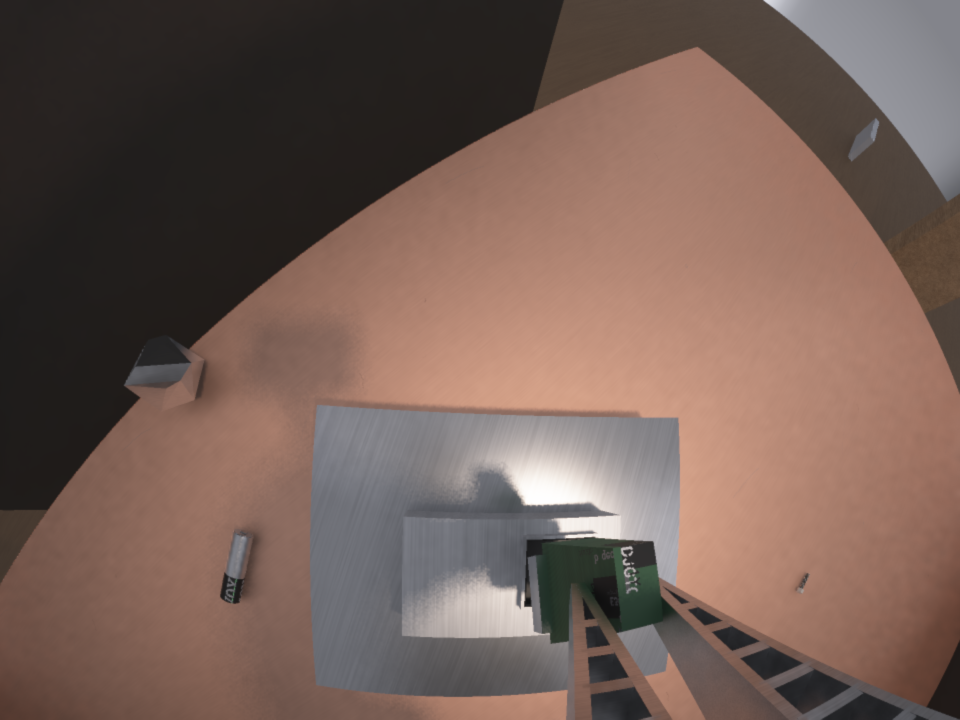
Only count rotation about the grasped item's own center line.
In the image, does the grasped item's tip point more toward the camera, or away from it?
Away
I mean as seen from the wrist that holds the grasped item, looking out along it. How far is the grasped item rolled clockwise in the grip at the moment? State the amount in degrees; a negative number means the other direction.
-3
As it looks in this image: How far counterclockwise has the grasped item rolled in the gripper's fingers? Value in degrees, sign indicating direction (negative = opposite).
+3
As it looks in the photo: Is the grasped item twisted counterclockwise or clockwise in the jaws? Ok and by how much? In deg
Counterclockwise, 3°
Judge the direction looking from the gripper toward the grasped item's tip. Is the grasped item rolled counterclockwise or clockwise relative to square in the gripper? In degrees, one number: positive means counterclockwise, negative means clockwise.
+3
